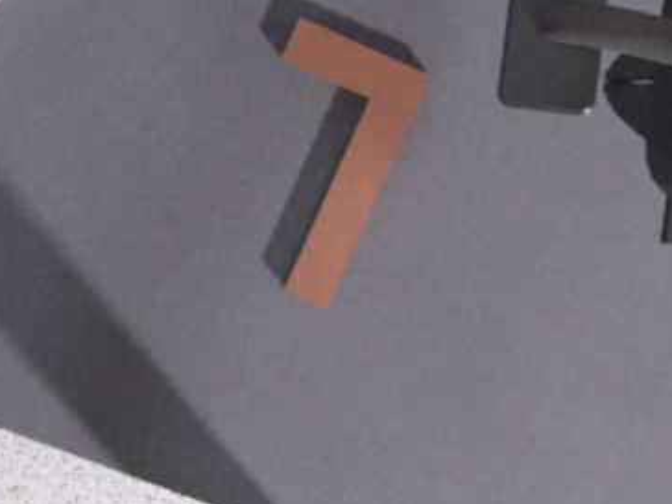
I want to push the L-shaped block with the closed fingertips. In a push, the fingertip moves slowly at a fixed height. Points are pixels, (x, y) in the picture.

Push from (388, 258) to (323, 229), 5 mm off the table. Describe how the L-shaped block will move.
It slides, and turns clockwise by about 15° (seen from above).
